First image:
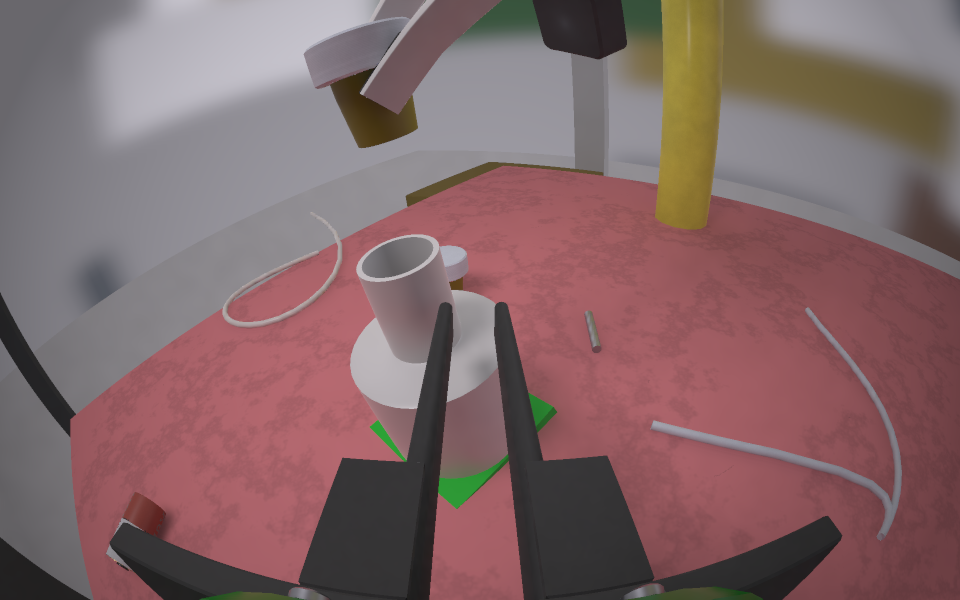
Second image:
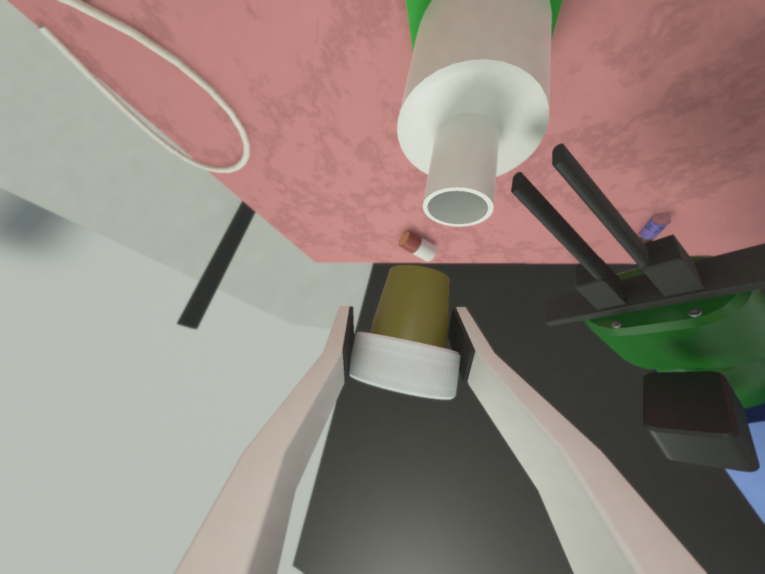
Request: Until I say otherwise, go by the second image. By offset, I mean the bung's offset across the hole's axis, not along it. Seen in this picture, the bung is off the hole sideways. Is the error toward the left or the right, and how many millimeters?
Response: Toward the left, 12.7 mm

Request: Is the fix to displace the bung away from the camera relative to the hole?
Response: Yes

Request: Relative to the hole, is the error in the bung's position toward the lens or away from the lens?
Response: Toward the lens

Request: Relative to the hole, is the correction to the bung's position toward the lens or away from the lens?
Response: Away from the lens

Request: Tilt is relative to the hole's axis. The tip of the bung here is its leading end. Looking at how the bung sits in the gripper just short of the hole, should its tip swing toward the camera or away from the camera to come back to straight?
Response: Its tip should swing 2° away from the camera.
